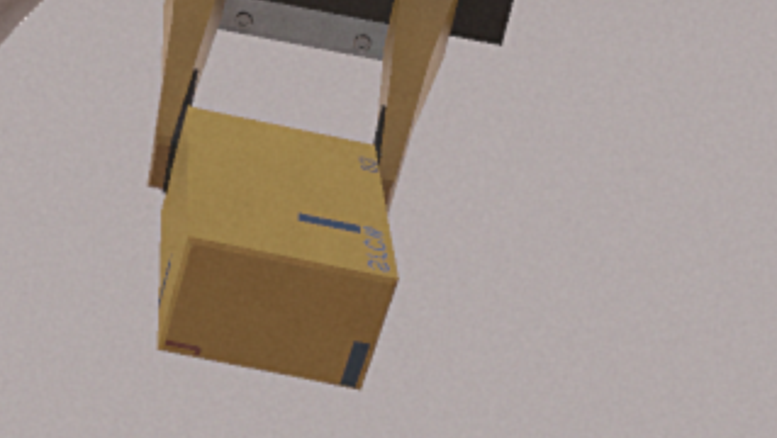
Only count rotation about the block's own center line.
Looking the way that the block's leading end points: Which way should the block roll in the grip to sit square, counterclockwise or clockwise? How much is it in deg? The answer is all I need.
4 degrees clockwise
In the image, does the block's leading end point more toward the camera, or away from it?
Toward
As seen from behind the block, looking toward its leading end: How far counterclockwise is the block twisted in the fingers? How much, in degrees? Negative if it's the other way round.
4
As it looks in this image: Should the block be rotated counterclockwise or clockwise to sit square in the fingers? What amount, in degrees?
4 degrees counterclockwise
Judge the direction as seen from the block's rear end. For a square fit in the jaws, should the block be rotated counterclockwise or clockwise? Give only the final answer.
Clockwise
